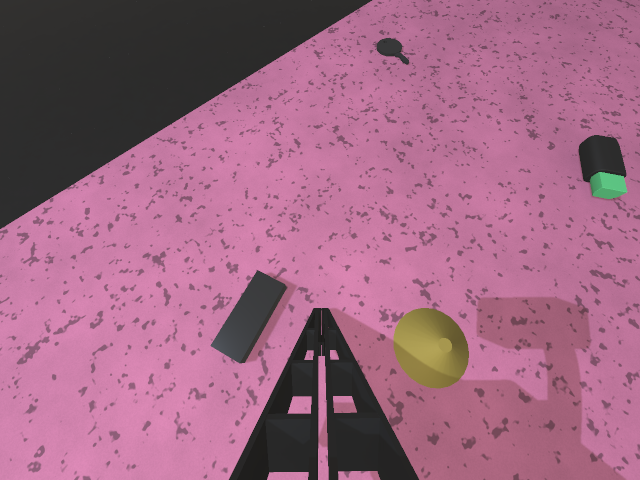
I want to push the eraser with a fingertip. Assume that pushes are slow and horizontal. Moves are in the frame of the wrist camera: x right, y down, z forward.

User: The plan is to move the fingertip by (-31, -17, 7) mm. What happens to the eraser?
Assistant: It slides, and turns counterclockwise by about 20° (seen from above).
